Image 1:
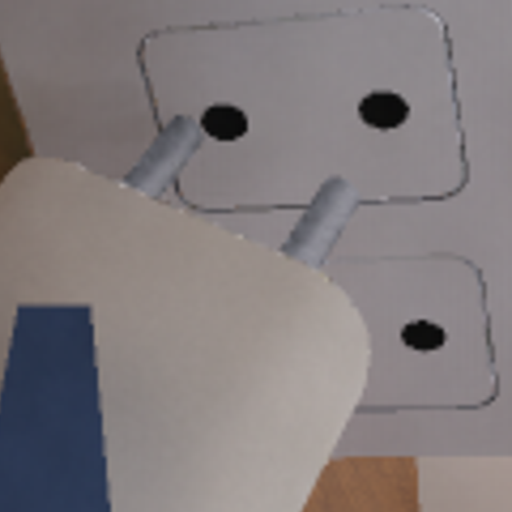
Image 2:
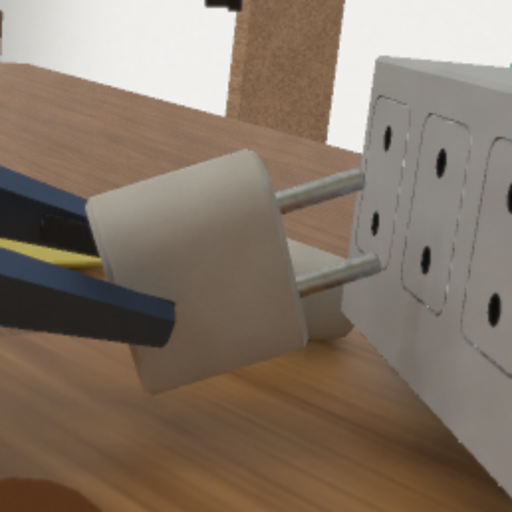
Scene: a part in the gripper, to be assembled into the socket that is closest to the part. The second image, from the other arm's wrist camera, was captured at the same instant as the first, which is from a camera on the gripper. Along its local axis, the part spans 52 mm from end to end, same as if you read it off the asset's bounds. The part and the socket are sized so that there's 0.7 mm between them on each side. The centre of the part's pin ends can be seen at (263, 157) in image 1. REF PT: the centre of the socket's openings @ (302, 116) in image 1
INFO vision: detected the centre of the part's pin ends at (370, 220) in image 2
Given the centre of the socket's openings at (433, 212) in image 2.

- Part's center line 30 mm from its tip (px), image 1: (126, 356)
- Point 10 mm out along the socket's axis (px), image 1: (297, 172)
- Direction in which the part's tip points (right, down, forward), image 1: [0.53, -0.53, 0.66]
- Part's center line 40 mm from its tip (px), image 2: (175, 281)
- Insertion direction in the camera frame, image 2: [0.99, 0.06, 0.12]
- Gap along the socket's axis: 11 mm
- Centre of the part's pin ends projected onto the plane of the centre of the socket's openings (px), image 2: (425, 225)
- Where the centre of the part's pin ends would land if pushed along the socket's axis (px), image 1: (271, 96)
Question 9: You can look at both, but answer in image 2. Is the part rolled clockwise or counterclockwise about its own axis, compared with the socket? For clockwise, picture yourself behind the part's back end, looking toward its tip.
Clockwise
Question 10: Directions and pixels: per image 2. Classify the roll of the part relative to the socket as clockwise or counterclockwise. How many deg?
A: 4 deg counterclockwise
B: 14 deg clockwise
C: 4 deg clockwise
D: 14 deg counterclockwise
B
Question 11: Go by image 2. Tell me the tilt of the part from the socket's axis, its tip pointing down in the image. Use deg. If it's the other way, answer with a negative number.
-22
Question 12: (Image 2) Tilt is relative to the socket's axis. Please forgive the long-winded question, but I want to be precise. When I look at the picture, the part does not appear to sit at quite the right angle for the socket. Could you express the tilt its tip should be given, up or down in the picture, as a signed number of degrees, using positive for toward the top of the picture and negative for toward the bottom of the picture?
-22°
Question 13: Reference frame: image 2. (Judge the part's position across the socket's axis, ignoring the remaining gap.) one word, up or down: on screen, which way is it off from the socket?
down
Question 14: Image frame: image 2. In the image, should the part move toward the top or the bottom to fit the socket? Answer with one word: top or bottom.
top
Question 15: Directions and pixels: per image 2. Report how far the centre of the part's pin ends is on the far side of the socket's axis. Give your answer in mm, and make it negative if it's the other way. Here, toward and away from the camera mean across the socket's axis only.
4
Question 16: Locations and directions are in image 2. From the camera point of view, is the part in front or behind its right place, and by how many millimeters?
Behind, 4 mm
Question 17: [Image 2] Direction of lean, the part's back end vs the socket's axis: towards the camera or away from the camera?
Away
